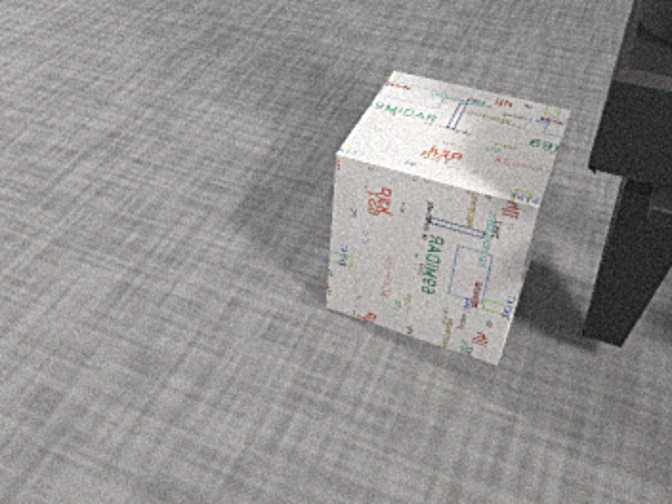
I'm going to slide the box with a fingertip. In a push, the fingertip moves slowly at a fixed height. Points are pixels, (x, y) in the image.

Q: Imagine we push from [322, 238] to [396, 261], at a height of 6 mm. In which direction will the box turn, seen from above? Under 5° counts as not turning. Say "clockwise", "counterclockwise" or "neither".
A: neither

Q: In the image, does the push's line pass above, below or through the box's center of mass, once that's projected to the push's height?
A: Through it

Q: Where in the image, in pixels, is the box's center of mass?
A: [443, 212]

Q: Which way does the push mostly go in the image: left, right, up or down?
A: right
